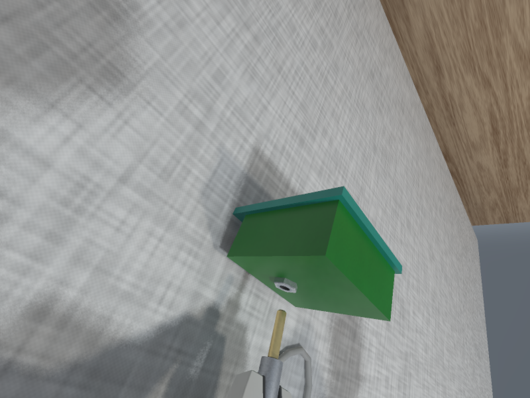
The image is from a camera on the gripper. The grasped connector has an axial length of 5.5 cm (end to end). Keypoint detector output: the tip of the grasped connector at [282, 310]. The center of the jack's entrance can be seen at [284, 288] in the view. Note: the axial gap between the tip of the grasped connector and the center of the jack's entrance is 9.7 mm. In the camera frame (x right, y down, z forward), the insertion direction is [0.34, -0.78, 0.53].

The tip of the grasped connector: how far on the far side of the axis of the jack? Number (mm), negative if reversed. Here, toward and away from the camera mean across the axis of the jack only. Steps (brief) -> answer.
Tip at [282, 310], jack at [284, 288]
Gap along the axis ≈ 9.7 mm
Pushed straight in, it lands at [288, 288]
Its miss has a component of 1.2 px toward the camera
Scale that way ≈ 0.68 px/mm
Offset = 1.2 / 0.68 = 1.8 mm
Answer: -1.8
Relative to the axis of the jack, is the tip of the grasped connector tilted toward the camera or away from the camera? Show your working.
If it were straight, the grasped connector would be seen about 78° from end-on
It's seen about 72° from end-on
Its back end leans 78 - 72 = 6° toward the camera, so its tip points away from the camera
Answer: away
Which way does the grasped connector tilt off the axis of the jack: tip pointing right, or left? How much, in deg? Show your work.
Tip at [282, 310]
20 mm back along its center line: [271, 366]
If it were straight, that would be at [265, 364]
The difference has a component of 5.5 px right
At about 2.79 px/mm, that's 5.5 / 2.79 = 2.0 mm
Its back end leans asin(2.0 / 20) = 6° that way, so its tip points left
Answer: 6° left
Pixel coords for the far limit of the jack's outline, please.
[284, 289]
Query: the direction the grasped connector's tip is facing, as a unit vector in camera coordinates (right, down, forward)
[0.24, -0.74, 0.63]
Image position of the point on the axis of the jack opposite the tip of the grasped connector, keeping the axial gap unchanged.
[277, 310]
